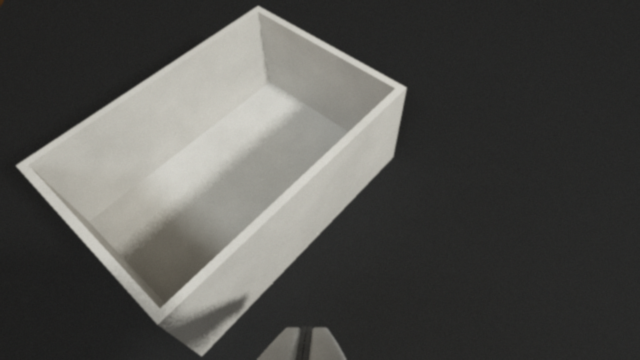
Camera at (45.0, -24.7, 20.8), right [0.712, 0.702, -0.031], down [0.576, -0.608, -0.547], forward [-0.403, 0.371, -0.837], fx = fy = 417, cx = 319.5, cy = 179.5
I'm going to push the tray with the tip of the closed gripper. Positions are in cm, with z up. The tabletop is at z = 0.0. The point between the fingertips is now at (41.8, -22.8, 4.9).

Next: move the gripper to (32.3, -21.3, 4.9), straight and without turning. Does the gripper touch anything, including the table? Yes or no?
Yes

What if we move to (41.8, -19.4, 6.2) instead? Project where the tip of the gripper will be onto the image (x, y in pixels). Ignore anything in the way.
(370, 260)
